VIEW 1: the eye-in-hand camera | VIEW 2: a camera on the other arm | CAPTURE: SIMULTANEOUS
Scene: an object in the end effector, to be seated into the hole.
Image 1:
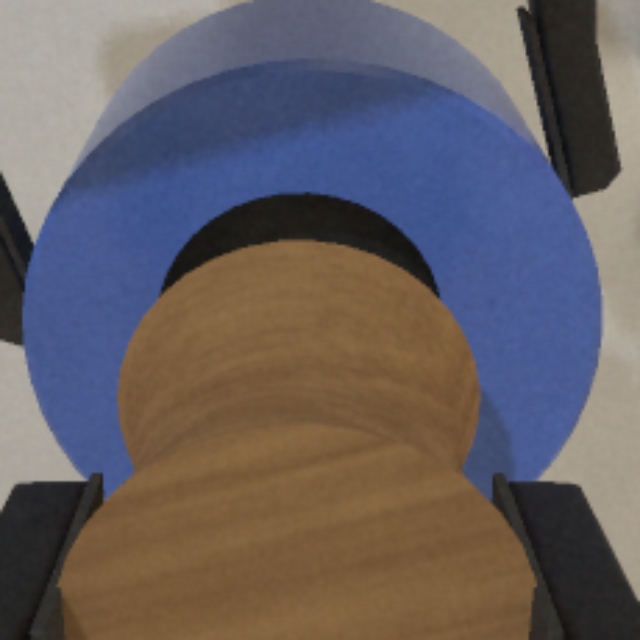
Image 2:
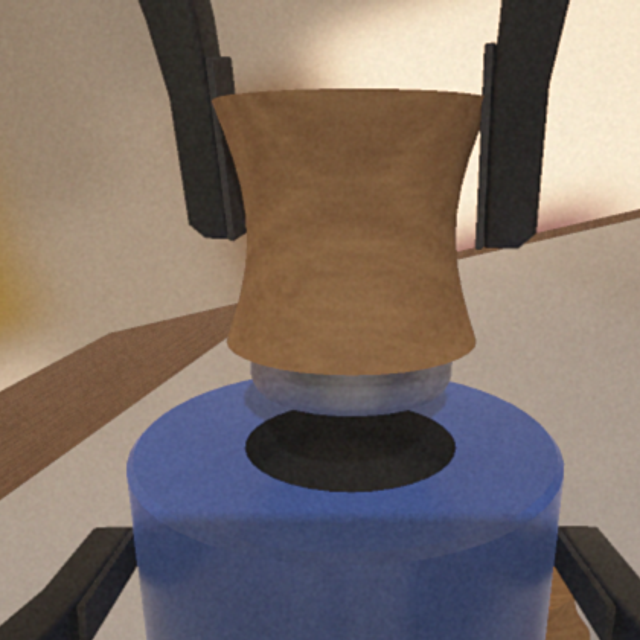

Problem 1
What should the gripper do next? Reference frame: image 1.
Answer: It's lined up and straight, so push it straight in.
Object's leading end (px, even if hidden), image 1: [299, 371]
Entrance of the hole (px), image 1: [299, 325]
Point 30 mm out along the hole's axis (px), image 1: [299, 499]
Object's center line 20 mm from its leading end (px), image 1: [298, 496]
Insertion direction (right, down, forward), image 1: [-0.01, -0.34, 0.94]
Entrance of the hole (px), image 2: [350, 440]
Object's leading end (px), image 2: [351, 380]
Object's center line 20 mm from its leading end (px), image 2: [351, 234]
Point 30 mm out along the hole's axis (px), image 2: [350, 227]
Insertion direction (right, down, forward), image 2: [0.00, 0.95, 0.31]
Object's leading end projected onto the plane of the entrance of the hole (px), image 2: [351, 439]
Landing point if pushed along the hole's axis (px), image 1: [299, 328]
